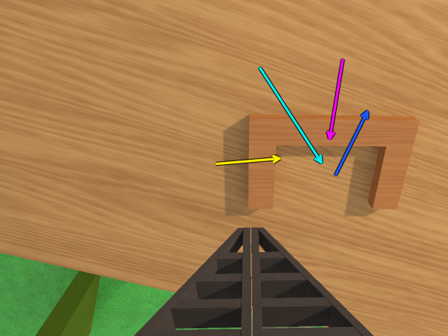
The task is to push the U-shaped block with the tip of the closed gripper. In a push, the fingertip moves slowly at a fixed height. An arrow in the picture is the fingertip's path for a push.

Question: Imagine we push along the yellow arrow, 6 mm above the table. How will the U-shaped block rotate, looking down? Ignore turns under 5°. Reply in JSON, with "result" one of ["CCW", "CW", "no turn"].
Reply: {"result": "no turn"}

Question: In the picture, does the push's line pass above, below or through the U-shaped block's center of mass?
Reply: Through it

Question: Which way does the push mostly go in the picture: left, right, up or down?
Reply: right

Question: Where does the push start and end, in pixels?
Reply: From [216, 163] to [279, 158]
